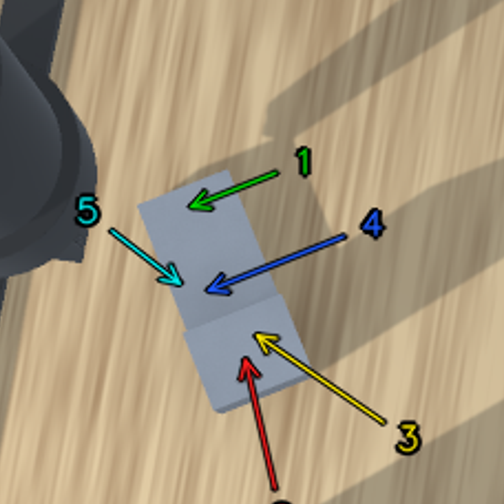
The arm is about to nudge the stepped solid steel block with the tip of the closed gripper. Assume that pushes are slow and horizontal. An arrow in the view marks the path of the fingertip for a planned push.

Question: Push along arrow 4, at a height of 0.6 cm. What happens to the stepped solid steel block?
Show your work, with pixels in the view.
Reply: The push goes from (343, 236) to (209, 290).
In the view, it goes mostly left.
The center of mass is at (236, 321).
The push's line passes above the center of mass.
Pushing left, above the center of mass, turns it counterclockwise.
Answer: It slides, and turns counterclockwise by about 40° (seen from above).
